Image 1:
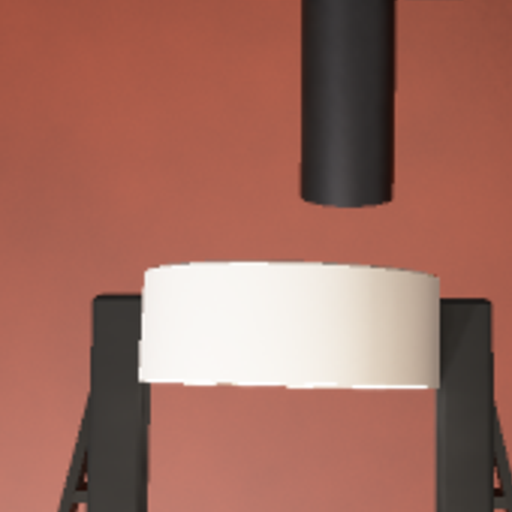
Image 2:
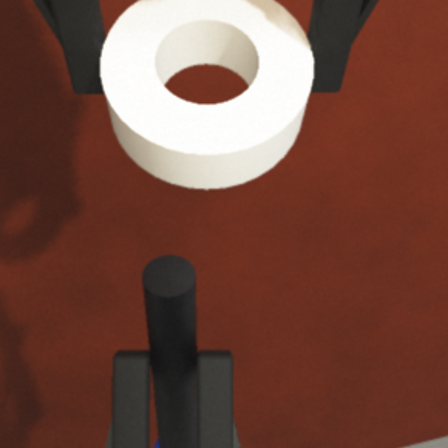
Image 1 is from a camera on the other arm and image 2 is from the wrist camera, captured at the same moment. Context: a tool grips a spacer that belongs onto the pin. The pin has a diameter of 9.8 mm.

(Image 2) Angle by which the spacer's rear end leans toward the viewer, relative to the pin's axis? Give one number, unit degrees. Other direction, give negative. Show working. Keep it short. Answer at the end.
If it were straight, the spacer would be seen about 55° from end-on
It's seen about 33° from end-on
Its rear end leans 55 - 33 = 22° toward the viewer, so its leading end points away from the viewer
So: +22
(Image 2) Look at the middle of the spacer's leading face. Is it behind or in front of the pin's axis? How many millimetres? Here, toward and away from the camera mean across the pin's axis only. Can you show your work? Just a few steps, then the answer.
Image 2: leading end at [206, 102], pin at [168, 275]
Image 1: leading end at [292, 275], pin at [346, 196]
Let g be the gap along the axis, d the offset away from image 2's camera, and s the offset to the right in image 2
s ≈ 8.0 mm
In image 2 it looks 33.3 mm out along the axis: 0.64 g + 0.77 d - 0.04 s = 33.3
In image 1 it looks 10.4 mm out along the axis: 0.97 g - 0.23 d - 0.01 s = 10.4
Solving: g = 17.7 mm, d = 29.0 mm
So: Behind, 29.0 mm
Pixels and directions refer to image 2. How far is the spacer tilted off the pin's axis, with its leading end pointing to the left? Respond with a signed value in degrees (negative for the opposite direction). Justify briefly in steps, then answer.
Leading end at [206, 102]
10 mm back along its center line: [206, 73]
If it were straight, that would be at [206, 59]
The difference has a component of 0.2 px to the left
At about 5.33 px/mm, that's 0.2 / 5.33 = 0.0 mm
Its rear end leans asin(0.0 / 10) = 0° that way
So: 0
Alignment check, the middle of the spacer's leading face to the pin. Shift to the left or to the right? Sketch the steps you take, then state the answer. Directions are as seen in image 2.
Leading end at [206, 102], pin at [168, 275]
Gap along the axis ≈ 17.5 mm
Pushed straight on, it lands at [206, 169]
Its miss has a component of 40.1 px to the right
Scale that way ≈ 5.02 px/mm
Offset = 40.1 / 5.02 = 8.0 mm
So: Left
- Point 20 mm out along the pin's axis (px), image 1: [344, 377]
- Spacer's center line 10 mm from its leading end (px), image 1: [290, 354]
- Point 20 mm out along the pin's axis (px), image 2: [164, 195]
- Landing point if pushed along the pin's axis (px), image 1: [293, 143]
